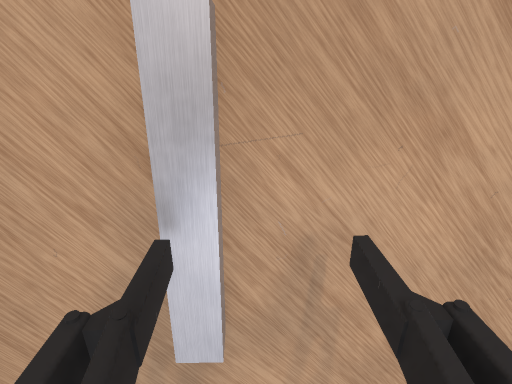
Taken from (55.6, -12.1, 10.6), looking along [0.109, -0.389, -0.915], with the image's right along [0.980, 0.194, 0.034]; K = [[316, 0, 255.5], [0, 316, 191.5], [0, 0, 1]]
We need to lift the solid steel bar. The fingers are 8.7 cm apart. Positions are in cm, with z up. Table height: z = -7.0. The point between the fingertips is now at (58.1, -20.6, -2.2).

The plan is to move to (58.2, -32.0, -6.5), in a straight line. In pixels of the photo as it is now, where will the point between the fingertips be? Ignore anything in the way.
(230, 344)

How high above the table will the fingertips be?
0.5 cm

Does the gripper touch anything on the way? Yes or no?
Yes

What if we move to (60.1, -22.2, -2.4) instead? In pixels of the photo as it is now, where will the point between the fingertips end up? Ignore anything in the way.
(294, 281)

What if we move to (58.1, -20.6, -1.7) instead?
(262, 258)

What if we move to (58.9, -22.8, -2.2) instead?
(270, 289)
